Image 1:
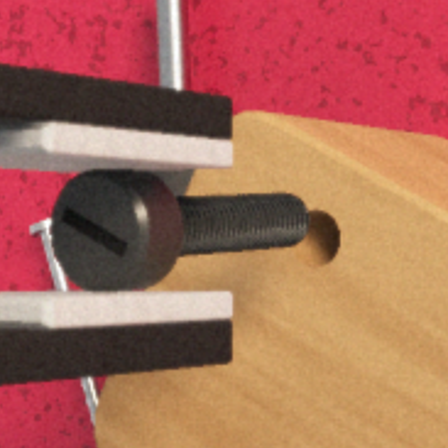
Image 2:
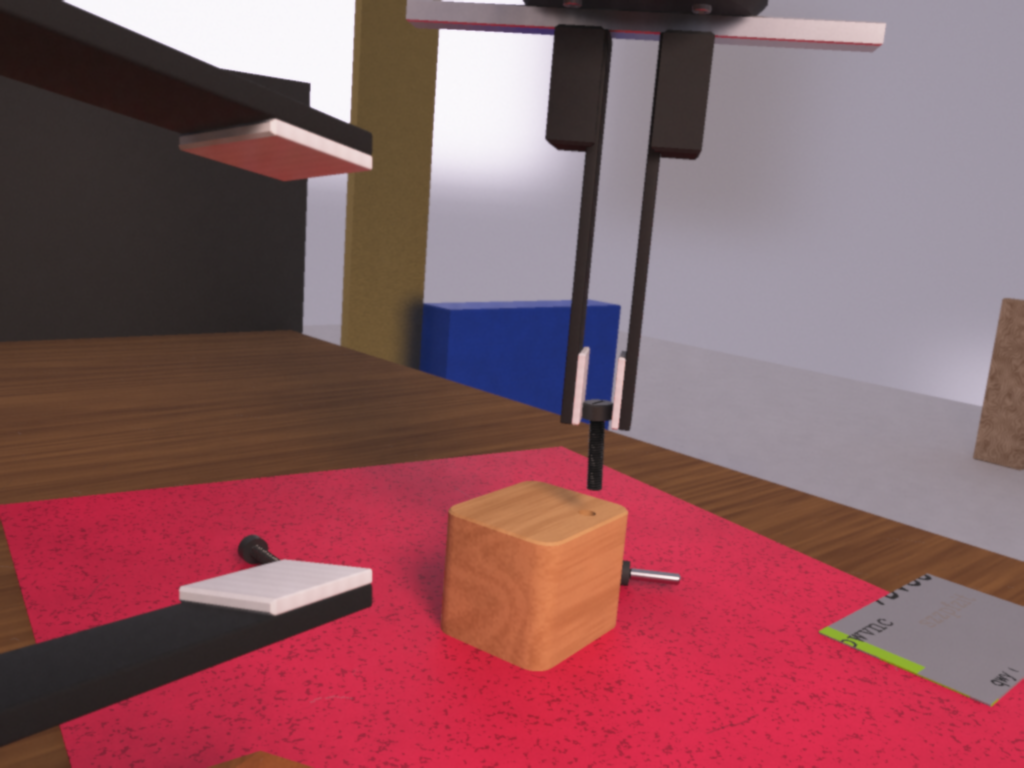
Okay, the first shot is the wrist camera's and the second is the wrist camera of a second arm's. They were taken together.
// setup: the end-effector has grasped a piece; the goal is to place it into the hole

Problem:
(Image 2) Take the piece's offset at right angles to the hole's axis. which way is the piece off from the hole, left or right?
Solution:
right

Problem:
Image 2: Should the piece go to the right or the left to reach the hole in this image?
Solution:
The left

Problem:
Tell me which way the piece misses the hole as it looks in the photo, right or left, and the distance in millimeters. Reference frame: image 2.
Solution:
Right, 1.5 millimeters

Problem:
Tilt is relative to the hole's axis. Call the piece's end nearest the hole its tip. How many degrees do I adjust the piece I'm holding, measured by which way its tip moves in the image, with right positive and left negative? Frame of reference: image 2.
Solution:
-3°

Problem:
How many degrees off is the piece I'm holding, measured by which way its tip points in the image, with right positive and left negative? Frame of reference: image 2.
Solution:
3°

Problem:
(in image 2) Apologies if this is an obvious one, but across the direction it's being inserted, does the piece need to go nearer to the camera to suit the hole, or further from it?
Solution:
further
